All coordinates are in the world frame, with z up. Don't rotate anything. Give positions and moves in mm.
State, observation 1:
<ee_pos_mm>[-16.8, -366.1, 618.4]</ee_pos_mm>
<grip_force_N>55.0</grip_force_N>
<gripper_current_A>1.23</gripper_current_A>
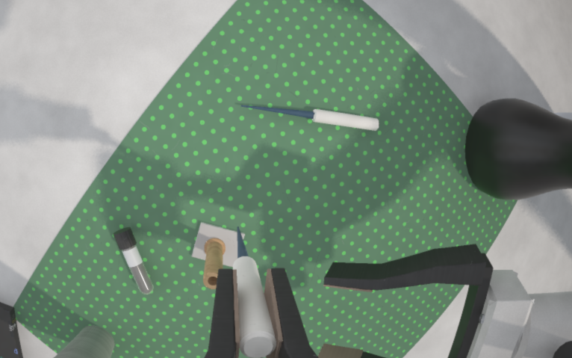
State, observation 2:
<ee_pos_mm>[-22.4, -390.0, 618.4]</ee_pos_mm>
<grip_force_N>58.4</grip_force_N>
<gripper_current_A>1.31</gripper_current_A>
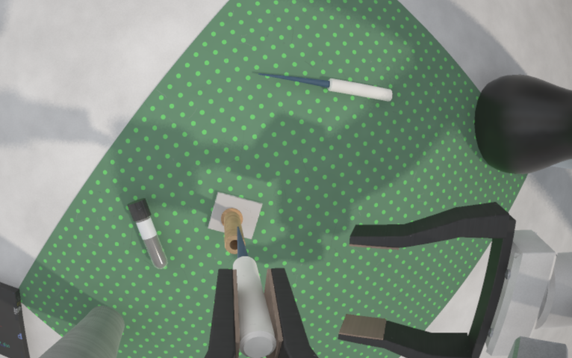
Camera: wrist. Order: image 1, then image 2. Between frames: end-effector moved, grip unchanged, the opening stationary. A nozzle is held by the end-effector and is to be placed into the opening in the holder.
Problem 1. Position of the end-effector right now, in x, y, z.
[-22.4, -390.0, 618.4]

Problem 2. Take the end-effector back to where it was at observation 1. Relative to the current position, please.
[5.6, 23.9, 0.0]

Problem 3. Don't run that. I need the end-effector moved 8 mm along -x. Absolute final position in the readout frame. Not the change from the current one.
[-30.4, -390.0, 618.4]

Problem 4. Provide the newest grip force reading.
58.4 N
